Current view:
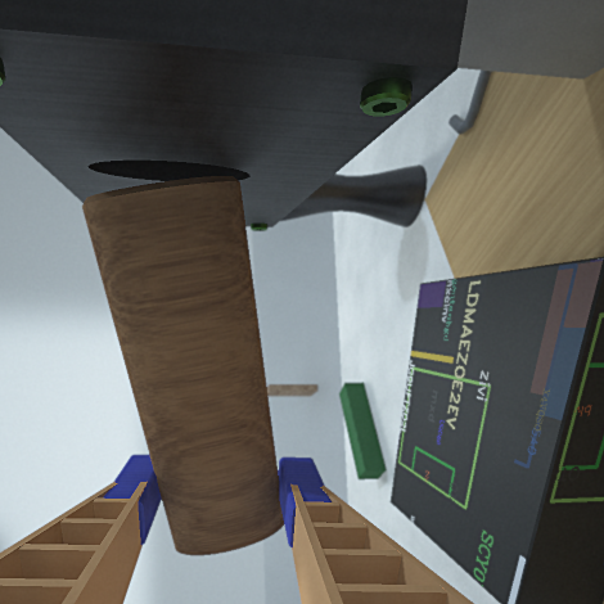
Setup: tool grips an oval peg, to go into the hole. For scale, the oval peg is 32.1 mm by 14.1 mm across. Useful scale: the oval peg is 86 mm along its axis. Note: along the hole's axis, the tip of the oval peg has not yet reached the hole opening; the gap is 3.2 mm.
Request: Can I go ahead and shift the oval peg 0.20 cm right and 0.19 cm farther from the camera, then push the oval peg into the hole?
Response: No. Swing the oval peg's back end 11° left and 3° closer to the camera, pivoting on its tip. Turn it 5° counterclockwise, as seen from its back end. Then make that move, and slide it straight in.
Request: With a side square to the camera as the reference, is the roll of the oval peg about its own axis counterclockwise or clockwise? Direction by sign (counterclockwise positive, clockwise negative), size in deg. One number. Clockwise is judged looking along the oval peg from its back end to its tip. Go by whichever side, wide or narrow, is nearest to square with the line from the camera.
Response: -4
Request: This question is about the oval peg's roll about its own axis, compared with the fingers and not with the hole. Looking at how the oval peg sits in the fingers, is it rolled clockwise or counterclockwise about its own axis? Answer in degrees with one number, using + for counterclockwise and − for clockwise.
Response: -12
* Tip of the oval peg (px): (161, 187)
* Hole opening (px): (171, 172)
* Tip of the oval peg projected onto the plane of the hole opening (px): (160, 168)
